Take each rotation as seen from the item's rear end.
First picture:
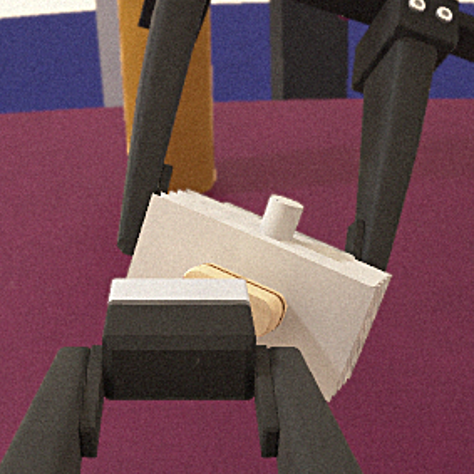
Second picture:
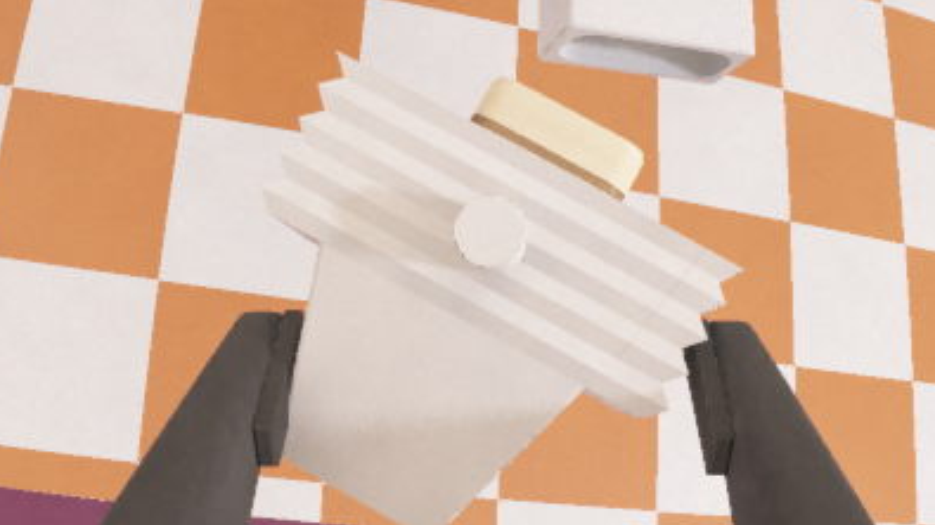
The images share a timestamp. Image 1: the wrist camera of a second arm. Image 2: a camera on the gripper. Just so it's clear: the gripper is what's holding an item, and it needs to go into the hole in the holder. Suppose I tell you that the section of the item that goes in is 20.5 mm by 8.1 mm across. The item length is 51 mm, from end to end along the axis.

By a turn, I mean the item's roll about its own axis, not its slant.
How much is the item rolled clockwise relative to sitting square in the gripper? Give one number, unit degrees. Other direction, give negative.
-2
